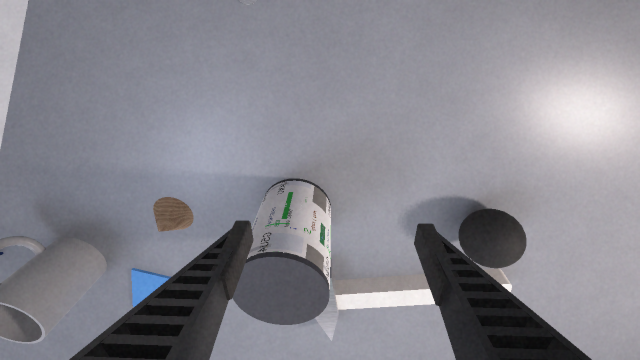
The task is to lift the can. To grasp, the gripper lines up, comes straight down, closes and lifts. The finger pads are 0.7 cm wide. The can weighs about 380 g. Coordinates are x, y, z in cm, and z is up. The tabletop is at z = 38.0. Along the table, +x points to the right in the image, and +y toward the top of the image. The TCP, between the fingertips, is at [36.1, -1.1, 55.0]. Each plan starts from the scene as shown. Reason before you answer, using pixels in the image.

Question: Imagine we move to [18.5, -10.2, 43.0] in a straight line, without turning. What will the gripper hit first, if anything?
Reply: Path of the gripper's tip: [332, 232] to [139, 219]
Height above the table: 17.0 cm to 5.0 cm
Nothing is in the way.
Answer: Nothing

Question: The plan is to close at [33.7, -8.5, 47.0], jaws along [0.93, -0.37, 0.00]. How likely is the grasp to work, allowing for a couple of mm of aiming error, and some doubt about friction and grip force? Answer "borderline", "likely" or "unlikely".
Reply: Open fingertips: [261, 227] and [336, 252]
Their height above the table: 9.0 cm
Way in: clear.
The fingers overlap it by 2.0 cm from their tips.
They meet a corner or a slope.
That's too steep for friction to hold.
Answer: unlikely

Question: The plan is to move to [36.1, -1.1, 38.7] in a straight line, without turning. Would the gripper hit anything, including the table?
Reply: Path of the gripper's tip: [332, 232] to [333, 109]
Height above the table: 17.0 cm to 0.7 cm
Nothing is in the way.
Answer: No.
